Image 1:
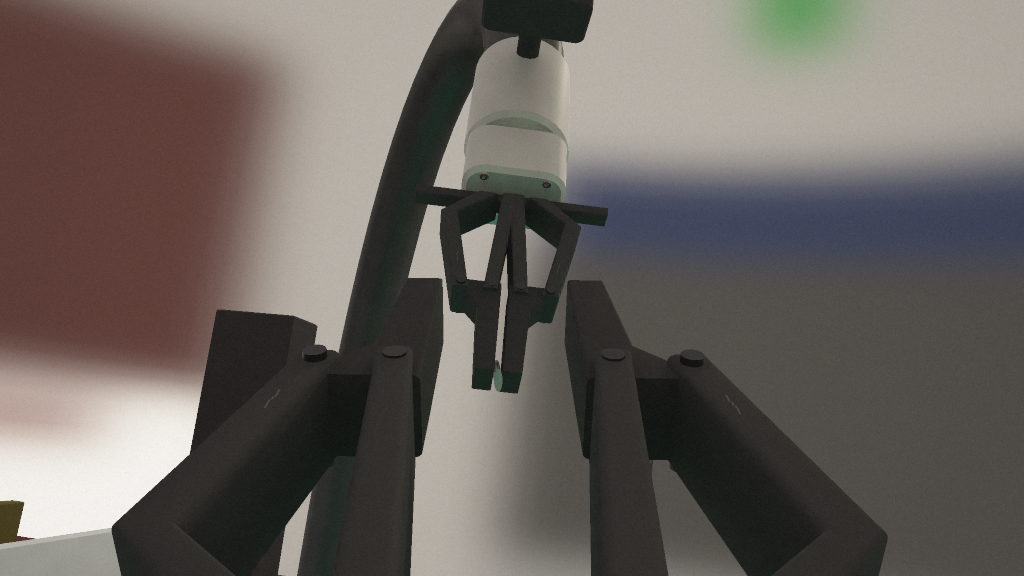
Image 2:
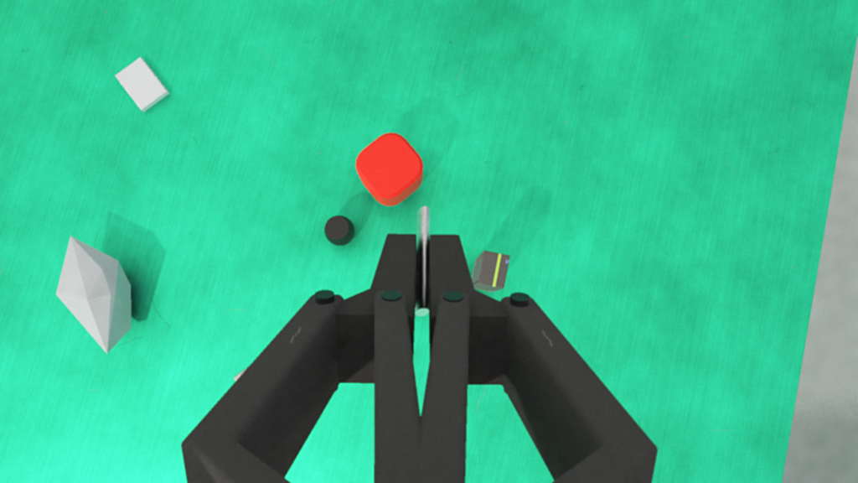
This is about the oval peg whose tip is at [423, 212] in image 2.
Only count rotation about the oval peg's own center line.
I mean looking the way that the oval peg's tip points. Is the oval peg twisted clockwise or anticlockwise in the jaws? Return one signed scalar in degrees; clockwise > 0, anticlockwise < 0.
+7
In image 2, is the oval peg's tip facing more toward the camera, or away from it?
Away
